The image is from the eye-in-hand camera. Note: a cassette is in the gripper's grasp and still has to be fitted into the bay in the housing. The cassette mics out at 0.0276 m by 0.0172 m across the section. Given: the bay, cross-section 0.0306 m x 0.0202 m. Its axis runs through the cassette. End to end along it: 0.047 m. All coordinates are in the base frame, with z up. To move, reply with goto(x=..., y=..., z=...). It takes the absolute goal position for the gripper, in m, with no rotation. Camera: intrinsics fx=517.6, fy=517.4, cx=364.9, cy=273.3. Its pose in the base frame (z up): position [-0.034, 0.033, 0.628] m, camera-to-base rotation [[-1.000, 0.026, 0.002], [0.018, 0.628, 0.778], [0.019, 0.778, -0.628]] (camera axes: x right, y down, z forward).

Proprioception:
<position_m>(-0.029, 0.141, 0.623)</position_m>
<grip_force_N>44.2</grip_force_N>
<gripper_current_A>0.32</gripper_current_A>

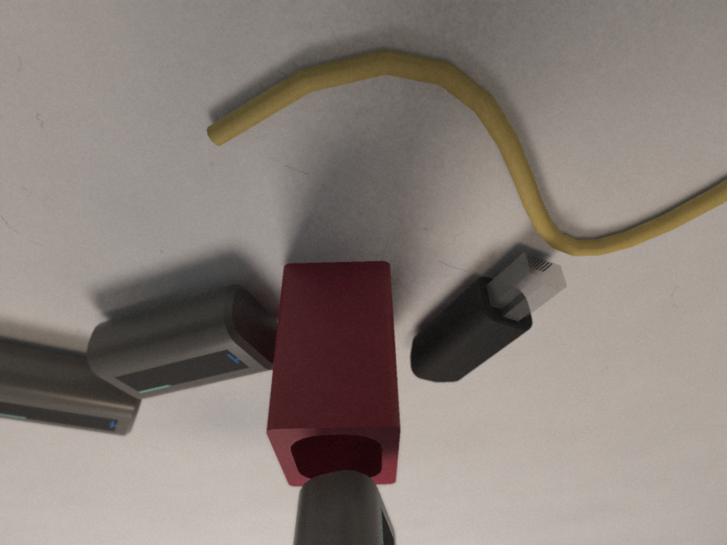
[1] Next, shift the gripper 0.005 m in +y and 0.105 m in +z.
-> goto(x=-0.029, y=0.146, z=0.728)

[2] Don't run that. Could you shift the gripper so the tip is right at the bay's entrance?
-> goto(x=-0.027, y=0.139, z=0.612)
